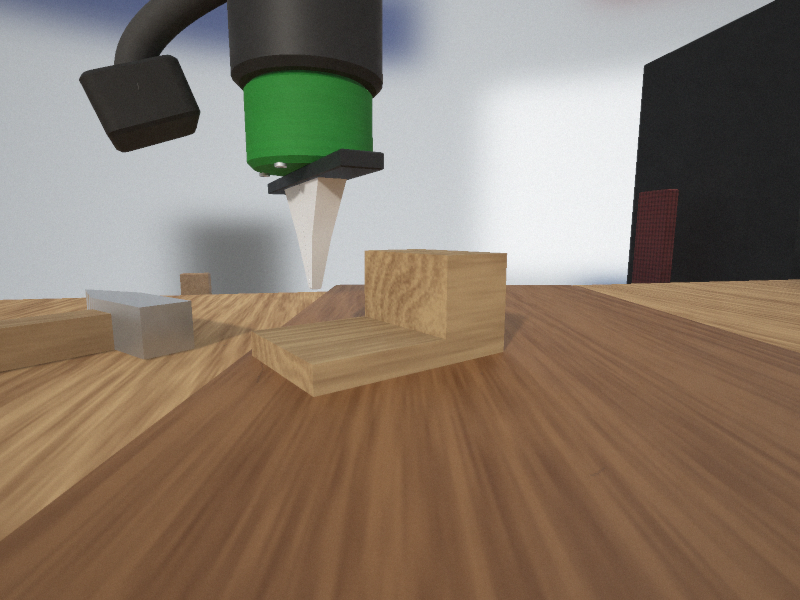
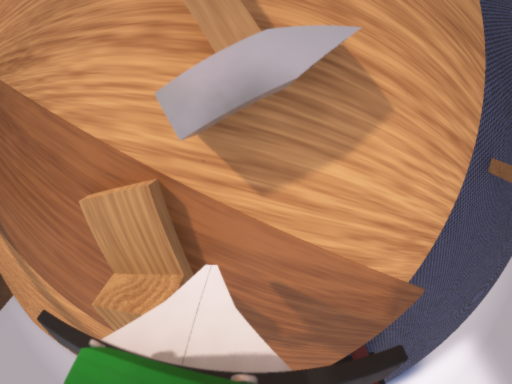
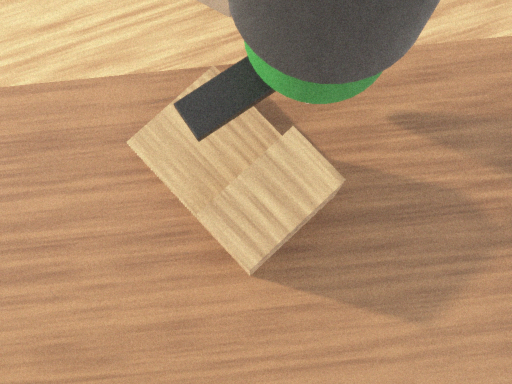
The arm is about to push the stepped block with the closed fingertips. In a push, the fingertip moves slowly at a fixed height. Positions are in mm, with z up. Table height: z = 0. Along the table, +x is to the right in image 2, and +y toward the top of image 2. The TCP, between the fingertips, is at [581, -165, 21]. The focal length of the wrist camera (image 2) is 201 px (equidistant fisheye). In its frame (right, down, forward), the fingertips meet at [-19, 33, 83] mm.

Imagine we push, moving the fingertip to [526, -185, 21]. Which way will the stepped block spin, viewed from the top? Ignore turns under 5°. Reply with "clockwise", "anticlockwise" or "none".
none

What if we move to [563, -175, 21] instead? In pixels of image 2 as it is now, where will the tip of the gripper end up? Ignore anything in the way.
[179, 279]

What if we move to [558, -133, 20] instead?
[151, 200]
